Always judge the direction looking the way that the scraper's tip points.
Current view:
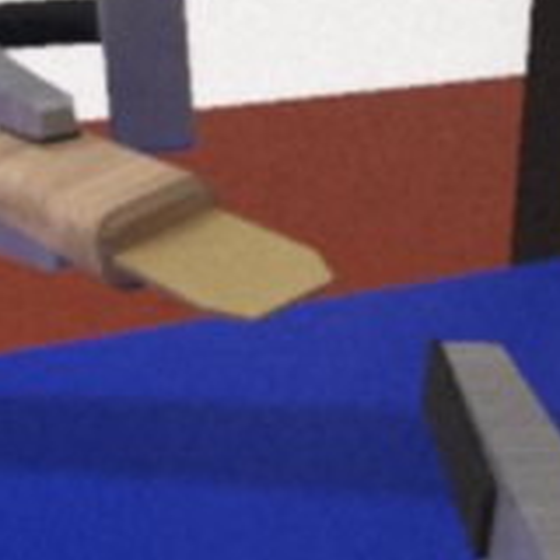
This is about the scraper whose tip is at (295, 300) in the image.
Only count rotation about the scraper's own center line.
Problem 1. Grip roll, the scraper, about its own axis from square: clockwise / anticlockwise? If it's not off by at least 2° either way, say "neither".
clockwise
